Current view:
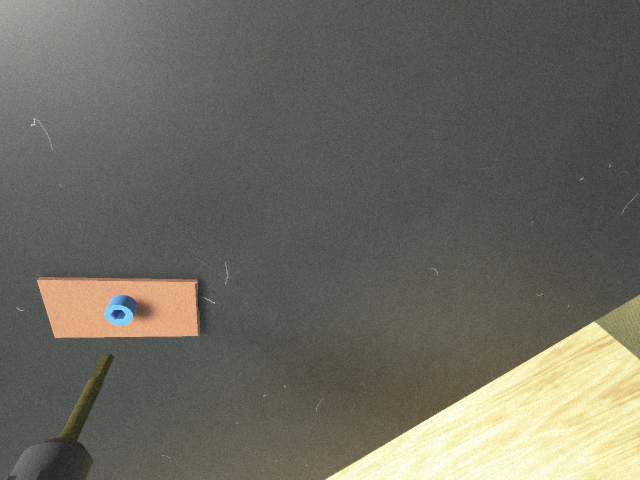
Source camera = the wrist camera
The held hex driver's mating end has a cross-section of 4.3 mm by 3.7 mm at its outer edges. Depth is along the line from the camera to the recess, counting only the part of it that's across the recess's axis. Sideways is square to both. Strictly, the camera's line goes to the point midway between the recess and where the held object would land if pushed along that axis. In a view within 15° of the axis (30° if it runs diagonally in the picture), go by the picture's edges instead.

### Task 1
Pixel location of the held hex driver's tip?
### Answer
(108, 356)
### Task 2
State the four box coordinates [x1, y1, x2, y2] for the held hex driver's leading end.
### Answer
[101, 352, 114, 360]
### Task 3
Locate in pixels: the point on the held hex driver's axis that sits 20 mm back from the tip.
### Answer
(82, 410)
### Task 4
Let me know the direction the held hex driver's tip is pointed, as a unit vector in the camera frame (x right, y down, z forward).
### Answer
[-0.14, -0.49, 0.86]
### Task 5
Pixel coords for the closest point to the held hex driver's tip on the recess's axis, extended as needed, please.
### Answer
(96, 357)
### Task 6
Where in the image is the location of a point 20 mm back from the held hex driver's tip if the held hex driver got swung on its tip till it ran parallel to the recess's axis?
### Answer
(82, 410)
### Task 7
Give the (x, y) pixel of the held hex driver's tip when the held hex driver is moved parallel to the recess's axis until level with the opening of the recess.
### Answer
(128, 314)
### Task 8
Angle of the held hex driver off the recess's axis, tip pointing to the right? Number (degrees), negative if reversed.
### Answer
0.0
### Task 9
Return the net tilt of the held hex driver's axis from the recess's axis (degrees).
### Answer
0.0
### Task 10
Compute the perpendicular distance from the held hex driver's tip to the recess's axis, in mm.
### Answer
3.5
